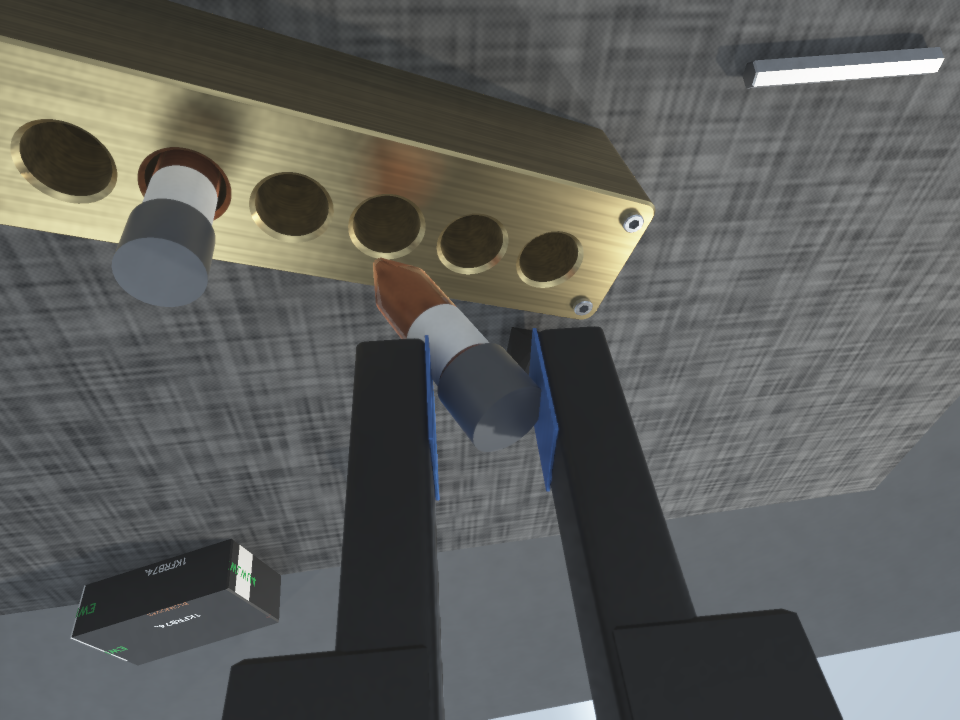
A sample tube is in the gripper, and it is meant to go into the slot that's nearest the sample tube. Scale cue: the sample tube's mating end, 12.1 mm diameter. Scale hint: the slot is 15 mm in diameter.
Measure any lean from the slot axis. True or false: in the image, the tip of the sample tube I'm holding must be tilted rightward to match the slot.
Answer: True
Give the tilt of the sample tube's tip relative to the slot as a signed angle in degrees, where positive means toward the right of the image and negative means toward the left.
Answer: -22°
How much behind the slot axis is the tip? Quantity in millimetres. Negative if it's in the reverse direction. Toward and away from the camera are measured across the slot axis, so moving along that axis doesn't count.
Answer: +2.1
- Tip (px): [379, 263]
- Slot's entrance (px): [387, 228]
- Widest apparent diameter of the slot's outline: 68 px
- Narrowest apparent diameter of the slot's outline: 57 px
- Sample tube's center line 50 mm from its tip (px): [510, 420]
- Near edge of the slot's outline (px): [384, 198]
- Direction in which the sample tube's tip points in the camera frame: [-0.53, -0.61, 0.59]
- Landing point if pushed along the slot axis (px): [376, 236]
